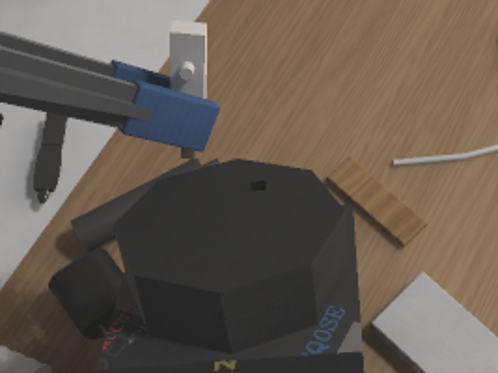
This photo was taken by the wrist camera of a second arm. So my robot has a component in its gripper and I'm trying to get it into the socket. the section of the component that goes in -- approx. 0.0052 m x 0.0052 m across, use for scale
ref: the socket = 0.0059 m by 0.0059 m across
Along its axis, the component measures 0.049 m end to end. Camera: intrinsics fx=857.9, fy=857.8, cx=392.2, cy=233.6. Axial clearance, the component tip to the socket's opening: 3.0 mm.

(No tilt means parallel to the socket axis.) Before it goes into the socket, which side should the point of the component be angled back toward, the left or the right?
It should be angled back toward the right.
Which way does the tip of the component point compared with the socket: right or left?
Left
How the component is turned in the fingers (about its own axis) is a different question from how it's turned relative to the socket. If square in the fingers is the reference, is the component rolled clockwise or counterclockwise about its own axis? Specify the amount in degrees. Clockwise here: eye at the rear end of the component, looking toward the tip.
Hard to tell from this view: probably between 43° clockwise and 11° counterclockwise. A closer look or another angle would help.
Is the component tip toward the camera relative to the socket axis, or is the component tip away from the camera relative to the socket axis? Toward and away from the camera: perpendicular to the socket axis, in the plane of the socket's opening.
Away
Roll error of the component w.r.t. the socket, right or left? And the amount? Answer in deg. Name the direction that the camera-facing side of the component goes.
Hard to tell from this view: somewhere between 13° left and 41° right. A closer look or another angle would help.
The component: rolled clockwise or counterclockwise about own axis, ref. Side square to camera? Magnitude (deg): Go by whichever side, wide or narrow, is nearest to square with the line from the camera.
Hard to tell from this view: probably between 13° clockwise and 41° counterclockwise. A closer look or another angle would help.
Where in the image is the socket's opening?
(257, 185)
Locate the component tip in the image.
(188, 155)
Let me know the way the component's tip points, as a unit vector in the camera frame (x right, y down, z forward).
[-0.14, 0.79, 0.59]
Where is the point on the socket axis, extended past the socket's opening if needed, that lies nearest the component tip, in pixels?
(256, 178)
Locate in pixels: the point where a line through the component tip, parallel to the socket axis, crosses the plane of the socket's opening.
(190, 162)
